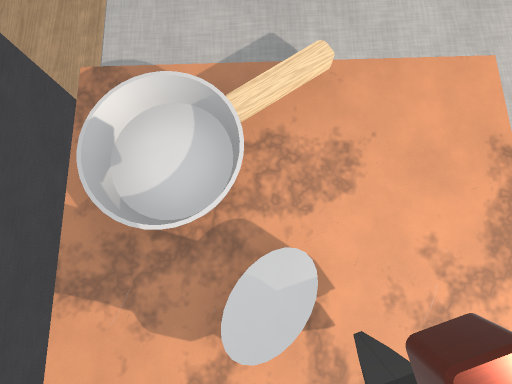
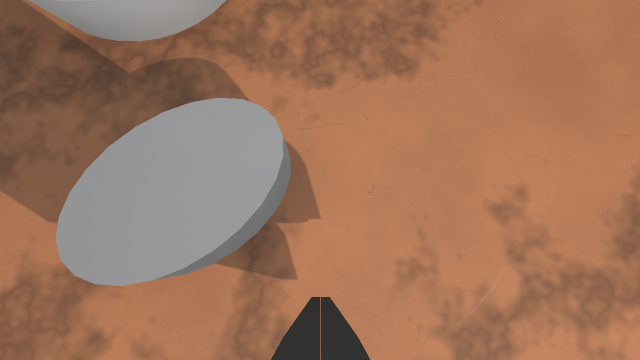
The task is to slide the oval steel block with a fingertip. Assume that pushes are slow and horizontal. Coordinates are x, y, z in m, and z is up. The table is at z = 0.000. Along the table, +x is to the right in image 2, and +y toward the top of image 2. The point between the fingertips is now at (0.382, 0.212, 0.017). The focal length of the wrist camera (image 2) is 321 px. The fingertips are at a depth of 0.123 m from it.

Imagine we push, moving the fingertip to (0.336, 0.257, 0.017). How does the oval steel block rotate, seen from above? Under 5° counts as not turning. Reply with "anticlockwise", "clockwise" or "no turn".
anticlockwise

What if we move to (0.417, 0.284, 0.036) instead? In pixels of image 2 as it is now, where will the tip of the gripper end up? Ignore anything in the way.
(413, 116)
